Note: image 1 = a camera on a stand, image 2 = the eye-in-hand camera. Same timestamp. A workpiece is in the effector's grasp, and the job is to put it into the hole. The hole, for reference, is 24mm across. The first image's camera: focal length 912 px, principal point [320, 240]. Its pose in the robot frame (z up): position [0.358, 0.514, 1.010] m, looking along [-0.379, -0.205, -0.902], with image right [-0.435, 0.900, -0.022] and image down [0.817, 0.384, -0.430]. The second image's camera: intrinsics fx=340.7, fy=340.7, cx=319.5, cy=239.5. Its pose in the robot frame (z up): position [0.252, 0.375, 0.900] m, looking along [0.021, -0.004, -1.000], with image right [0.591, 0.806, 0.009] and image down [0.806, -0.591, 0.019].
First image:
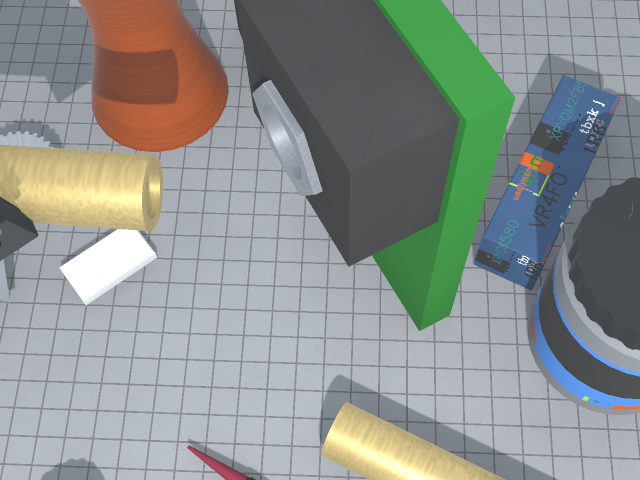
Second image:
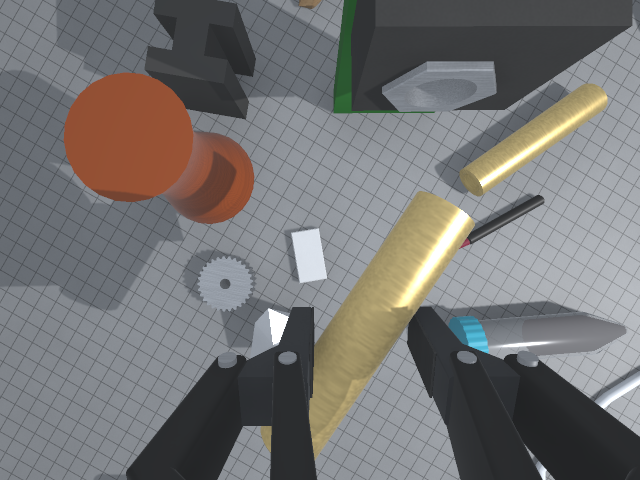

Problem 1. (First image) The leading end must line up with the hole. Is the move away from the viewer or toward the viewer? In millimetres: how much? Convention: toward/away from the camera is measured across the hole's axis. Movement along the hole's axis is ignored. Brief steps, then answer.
The first image: leading end at [153, 192], hole at [282, 142]
The second image: leading end at [444, 209], hole at [439, 94]
Let g be the gap along the axis, d the offset away from the first image's camera, and s the offset downward in the first image
s ≈ -2.7 mm
In the first image it looks 38.8 mm out along the axis: 0.98 g + 0.2 d = 38.8
In the second image it looks 1.7 mm across the axis (right is positive): -0.77 d + 0.64 s = 1.7
Solving: g = 40.5 mm, d = -4.5 mm
=> 4.5 mm away
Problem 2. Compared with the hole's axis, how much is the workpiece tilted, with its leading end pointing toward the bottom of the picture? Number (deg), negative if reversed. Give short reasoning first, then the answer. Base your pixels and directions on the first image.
Leading end at [153, 192]
30 mm back along its center line: [49, 186]
If it were straight, that would be at [53, 239]
The difference has a component of 51.4 px toward the top of the picture
At about 3.63 px/mm, that's 51.4 / 3.63 = 14.2 mm
Its rear end leans asin(14.2 / 30) = 28° that way, so its leading end points toward the bottom of the picture
=> +28
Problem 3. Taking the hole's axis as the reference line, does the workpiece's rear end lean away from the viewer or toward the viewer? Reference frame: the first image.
Away
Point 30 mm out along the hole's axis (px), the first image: [189, 186]
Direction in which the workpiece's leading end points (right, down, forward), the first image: [0.99, 0.07, -0.08]
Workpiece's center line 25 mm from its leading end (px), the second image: [403, 270]
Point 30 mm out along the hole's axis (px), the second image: [439, 180]
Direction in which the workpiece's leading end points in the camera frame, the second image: [0.55, -0.83, -0.03]
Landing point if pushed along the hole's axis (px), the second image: [444, 87]
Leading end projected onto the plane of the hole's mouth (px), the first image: [280, 132]
